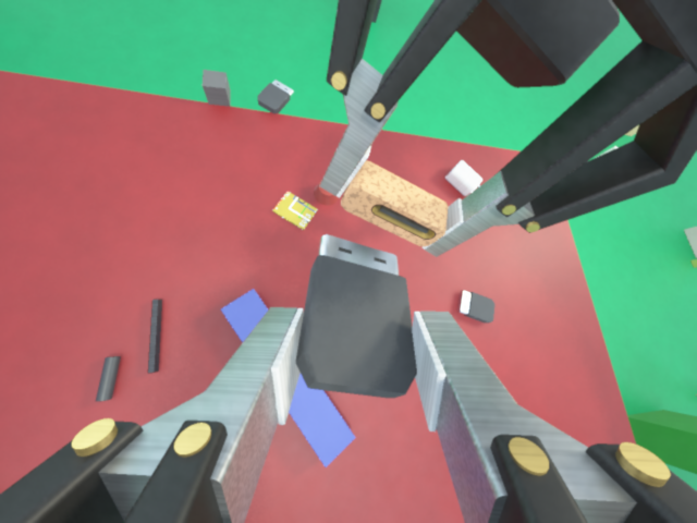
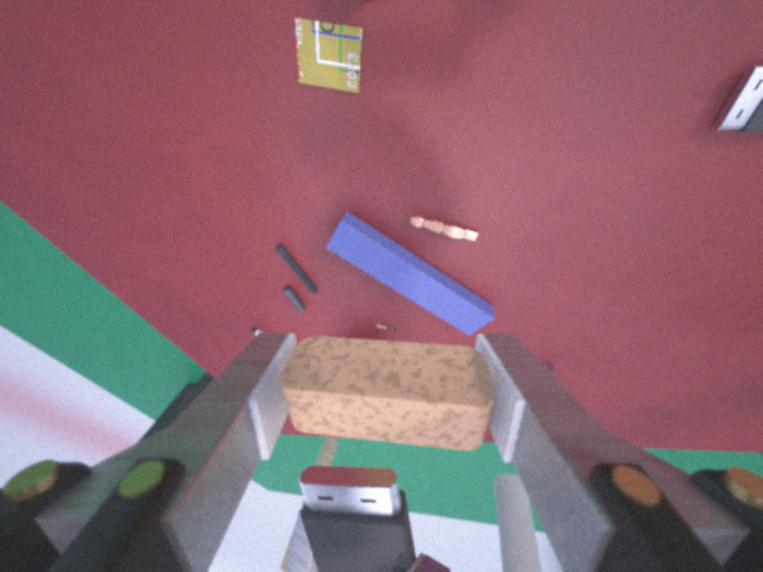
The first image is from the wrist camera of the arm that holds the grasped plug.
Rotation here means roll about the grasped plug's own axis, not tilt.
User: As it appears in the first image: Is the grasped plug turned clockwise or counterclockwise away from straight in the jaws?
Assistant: clockwise
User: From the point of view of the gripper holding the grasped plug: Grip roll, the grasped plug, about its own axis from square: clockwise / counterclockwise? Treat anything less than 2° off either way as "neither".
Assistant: clockwise
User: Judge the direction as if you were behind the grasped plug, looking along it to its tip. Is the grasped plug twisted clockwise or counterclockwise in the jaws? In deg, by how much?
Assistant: clockwise, 22.8°
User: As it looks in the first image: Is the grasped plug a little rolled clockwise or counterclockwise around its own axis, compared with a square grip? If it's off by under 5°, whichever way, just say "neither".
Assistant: clockwise
